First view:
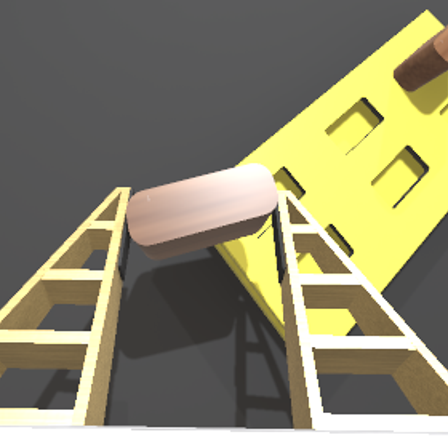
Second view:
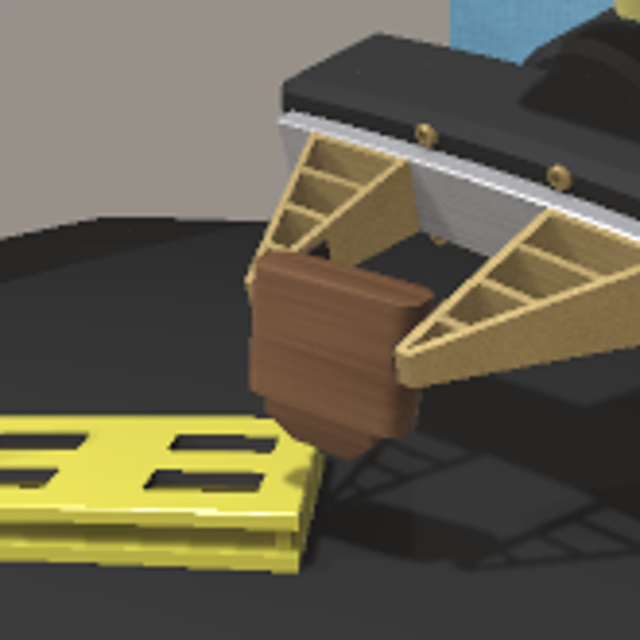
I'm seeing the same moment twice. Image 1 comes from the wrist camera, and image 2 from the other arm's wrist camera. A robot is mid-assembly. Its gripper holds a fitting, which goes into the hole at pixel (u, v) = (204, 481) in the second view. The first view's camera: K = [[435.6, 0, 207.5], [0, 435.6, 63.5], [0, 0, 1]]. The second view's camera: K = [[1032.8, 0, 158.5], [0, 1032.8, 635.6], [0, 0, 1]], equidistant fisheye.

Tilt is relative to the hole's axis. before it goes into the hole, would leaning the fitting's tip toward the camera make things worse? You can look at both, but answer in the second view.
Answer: no

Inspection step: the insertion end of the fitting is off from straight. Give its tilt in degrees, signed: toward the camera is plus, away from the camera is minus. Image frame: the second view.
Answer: -11°

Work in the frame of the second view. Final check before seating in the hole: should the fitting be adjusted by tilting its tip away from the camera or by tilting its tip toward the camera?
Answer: It should be adjusted by tilting its tip 11° toward the camera.

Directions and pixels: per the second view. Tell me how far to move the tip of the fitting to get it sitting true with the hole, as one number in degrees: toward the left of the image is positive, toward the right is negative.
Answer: -4°

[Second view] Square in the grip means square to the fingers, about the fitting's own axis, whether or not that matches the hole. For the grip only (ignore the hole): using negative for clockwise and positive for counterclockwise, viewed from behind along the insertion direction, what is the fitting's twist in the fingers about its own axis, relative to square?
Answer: 15°

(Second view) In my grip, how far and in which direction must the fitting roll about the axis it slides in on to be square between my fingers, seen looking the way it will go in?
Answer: 15° clockwise

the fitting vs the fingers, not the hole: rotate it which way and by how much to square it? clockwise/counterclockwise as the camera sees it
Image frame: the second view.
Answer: clockwise, 15°

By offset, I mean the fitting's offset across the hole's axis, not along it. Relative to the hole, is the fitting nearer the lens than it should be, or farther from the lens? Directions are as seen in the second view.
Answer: Nearer

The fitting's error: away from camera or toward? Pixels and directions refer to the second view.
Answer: Toward the camera.

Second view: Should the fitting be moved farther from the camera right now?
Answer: Yes

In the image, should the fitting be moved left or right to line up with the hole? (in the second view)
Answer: Left

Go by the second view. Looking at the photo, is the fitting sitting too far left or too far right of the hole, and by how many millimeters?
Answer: Too far right, 25.7 mm

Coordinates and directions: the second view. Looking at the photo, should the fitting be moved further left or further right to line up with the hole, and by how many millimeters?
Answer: Further left, 25.7 mm

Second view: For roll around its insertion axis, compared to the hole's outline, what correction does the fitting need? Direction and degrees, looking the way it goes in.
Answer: Counterclockwise 25°

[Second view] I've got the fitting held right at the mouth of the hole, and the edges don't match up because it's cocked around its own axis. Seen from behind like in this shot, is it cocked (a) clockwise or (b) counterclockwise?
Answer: a

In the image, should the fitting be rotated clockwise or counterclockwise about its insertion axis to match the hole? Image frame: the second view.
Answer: counterclockwise
